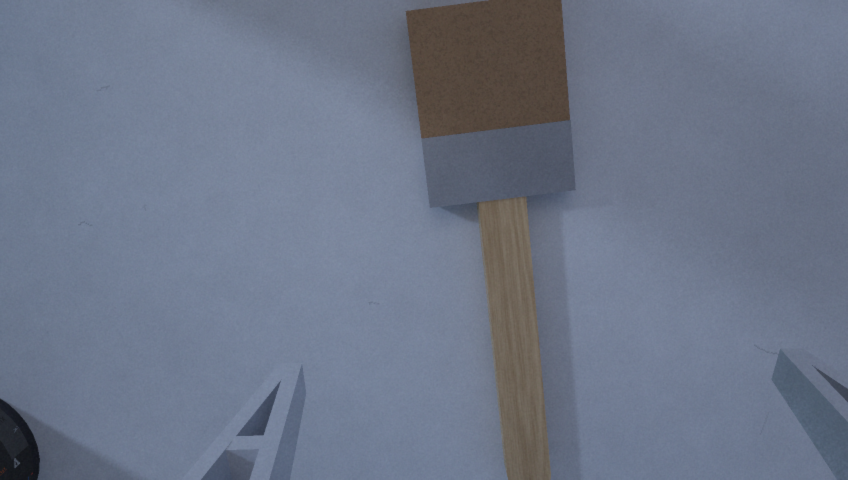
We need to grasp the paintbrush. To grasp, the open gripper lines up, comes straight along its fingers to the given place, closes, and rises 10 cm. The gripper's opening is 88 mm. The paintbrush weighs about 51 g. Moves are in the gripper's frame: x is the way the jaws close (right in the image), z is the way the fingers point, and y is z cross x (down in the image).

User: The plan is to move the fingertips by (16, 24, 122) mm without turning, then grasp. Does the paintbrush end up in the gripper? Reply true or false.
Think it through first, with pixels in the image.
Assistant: Open fingertips: (405, 211) and (643, 204)
Their height above the table: 17 mm
Way in: clear.
Between the pads: nothing. They close 4 mm short of it.
Answer: false

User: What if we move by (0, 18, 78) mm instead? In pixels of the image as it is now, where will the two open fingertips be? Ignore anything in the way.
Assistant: (348, 259) and (637, 250)

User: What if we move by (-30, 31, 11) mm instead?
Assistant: (194, 458) and (587, 447)

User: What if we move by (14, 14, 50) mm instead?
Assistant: (390, 293) and (723, 283)

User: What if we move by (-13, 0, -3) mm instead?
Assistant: (232, 389) and (712, 375)

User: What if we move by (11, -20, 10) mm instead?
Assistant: (358, 258) and (832, 244)

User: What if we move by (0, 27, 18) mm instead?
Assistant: (328, 419) and (712, 408)

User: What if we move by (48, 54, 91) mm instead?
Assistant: (496, 324) and (749, 317)
